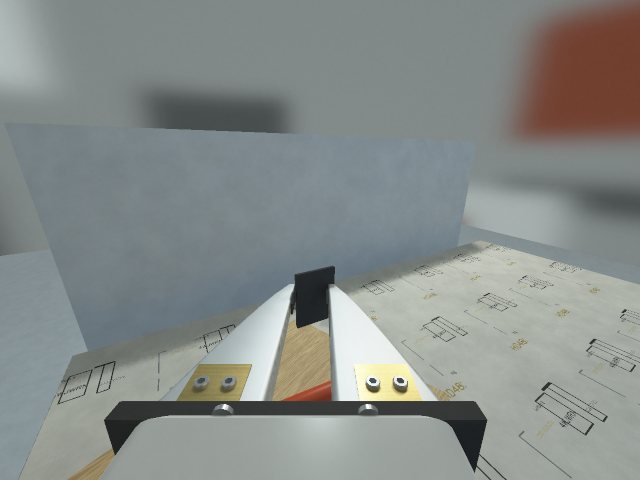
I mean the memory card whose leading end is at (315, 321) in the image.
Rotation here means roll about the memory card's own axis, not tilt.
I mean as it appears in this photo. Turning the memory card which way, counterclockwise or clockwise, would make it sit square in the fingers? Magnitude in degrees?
31° clockwise
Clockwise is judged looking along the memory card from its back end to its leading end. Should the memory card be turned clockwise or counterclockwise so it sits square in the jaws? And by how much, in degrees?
31° clockwise
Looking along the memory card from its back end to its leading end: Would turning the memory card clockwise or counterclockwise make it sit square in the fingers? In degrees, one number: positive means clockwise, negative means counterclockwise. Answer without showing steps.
31
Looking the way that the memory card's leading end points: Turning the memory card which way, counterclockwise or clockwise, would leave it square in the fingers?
Clockwise
